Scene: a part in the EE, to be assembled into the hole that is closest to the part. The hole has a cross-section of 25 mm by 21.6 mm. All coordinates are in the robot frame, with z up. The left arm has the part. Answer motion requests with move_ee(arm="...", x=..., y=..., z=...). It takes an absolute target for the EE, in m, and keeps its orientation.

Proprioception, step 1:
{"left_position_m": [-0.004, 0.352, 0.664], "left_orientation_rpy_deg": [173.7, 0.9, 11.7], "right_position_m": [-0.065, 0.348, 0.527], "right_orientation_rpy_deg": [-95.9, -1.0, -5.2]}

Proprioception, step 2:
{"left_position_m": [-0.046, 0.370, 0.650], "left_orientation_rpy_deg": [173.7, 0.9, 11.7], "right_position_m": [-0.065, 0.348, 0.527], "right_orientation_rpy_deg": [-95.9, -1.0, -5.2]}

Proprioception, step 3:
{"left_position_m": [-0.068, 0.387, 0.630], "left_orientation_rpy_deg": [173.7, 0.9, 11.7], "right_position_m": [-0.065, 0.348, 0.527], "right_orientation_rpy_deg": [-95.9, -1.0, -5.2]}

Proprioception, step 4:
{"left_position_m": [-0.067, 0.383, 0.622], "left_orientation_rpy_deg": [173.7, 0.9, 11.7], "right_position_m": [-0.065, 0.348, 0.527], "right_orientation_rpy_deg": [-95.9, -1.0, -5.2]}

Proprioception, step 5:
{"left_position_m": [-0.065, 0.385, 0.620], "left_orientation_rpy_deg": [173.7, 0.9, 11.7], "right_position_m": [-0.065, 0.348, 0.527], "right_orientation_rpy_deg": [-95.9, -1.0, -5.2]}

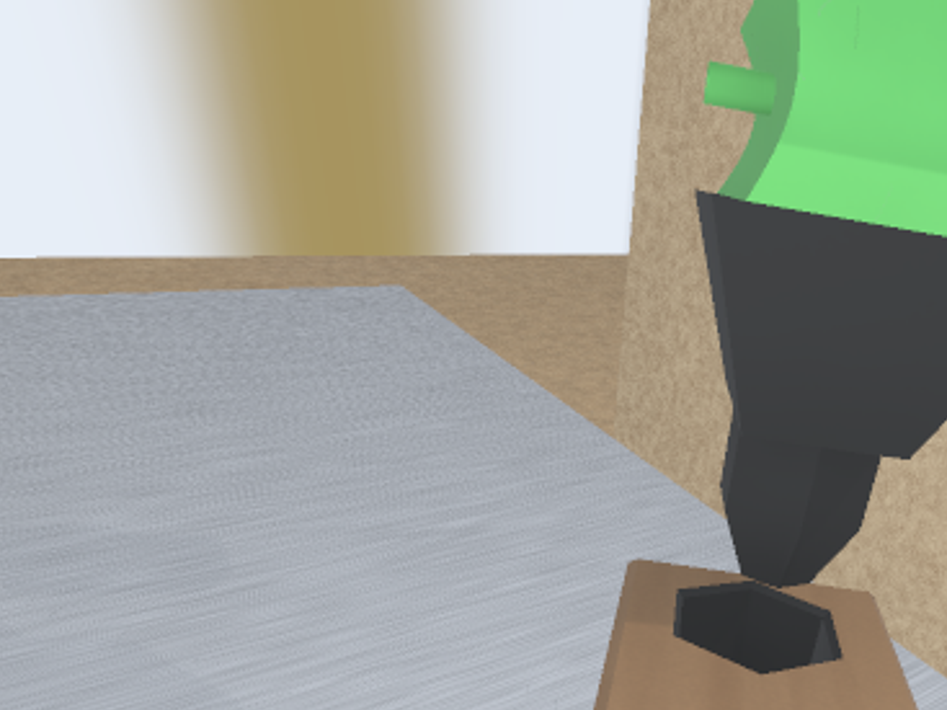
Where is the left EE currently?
[-0.065, 0.385, 0.620]
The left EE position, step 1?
[-0.004, 0.352, 0.664]
